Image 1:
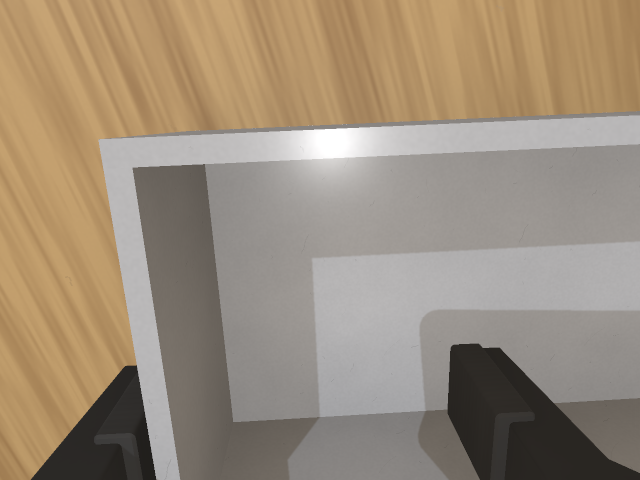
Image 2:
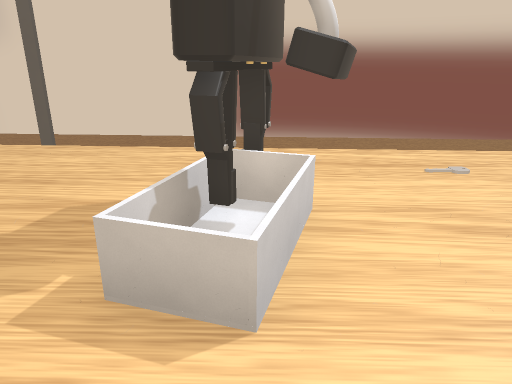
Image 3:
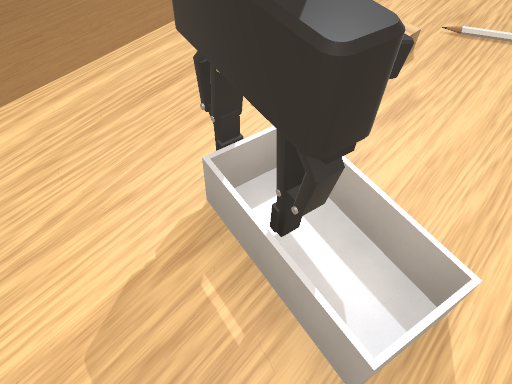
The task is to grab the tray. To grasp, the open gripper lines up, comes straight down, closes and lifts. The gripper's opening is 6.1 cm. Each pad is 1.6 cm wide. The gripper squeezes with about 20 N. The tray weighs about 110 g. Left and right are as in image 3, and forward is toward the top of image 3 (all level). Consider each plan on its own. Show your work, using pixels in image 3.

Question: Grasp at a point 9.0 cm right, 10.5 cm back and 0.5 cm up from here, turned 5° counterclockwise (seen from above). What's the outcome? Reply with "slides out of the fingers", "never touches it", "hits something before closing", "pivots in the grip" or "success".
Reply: Open fingertips: (375, 294) and (466, 382)
Their height above the table: 2.7 cm
Way in: clear.
The fingers overlap it by 2.0 cm from their tips.
Width at the pads: 0.4 cm
Once gripped, the pads press on it head-on.
Weight: about 110 g
Center of mass: (319, 238), 8.1 cm horizontally from the middle of where it's gripped
The pads can hold that.
Answer: success

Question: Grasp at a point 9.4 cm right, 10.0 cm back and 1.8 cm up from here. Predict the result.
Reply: Open fingertips: (388, 274) and (478, 367)
Their height above the table: 4.0 cm
Way in: clear.
The fingers overlap it by 0.8 cm from their tips.
Width at the pads: 0.3 cm
Once gripped, the pads press on it head-on.
Weight: about 110 g
Center of mass: (319, 238), 8.1 cm horizontally from the middle of where it's gripped
The pads can hold that.
Answer: It's held firmly, and lifts cleanly.
